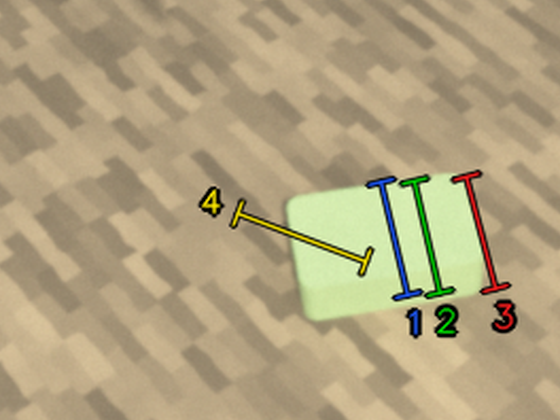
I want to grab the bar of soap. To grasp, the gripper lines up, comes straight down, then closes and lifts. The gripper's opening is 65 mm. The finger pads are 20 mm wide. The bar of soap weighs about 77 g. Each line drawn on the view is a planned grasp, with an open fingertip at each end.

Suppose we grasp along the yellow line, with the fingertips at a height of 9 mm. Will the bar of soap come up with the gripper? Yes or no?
No
